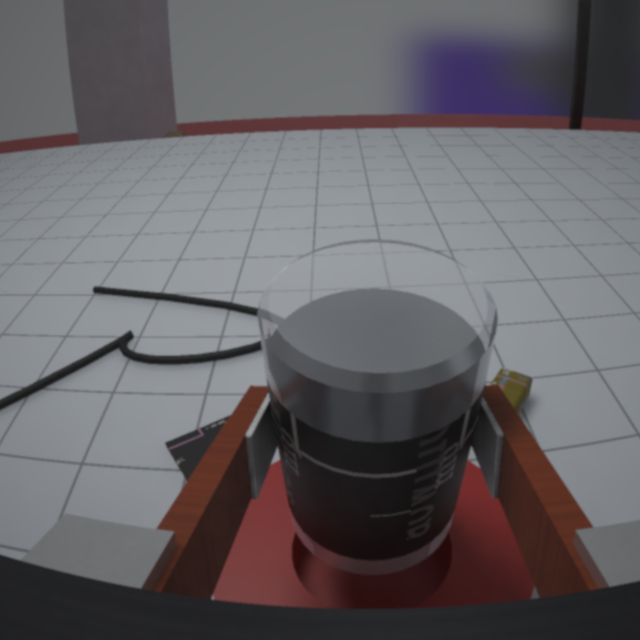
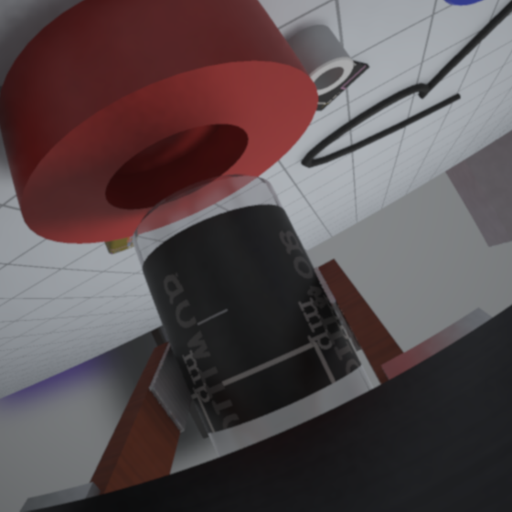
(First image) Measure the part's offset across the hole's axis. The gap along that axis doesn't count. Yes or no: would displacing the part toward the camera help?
Yes

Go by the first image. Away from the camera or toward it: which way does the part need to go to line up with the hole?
toward

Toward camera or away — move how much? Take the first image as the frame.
5 mm toward the camera.

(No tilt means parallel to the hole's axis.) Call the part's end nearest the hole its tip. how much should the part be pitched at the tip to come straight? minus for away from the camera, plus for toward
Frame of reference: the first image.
+6°
